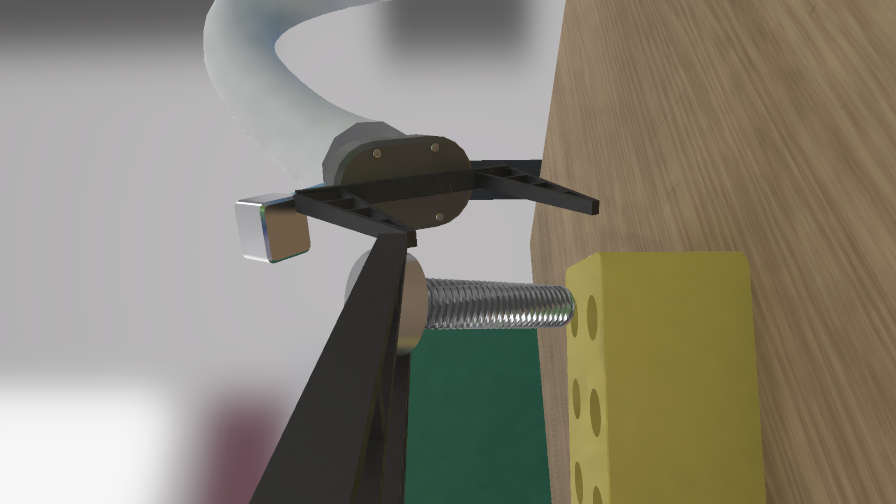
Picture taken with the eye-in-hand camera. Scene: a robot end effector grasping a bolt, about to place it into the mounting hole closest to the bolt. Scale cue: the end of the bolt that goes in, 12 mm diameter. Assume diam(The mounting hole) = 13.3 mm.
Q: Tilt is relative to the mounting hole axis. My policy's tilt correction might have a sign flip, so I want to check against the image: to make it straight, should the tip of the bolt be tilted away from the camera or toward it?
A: The tip should be tilted toward the camera.
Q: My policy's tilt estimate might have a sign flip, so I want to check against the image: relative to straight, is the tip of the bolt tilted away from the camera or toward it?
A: The tip is tilted away from the camera.
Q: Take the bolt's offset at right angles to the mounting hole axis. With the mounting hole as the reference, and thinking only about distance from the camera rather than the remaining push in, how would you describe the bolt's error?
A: Closer to the camera than the target
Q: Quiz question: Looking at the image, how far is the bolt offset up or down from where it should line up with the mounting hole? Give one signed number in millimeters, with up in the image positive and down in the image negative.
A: +3.2 mm
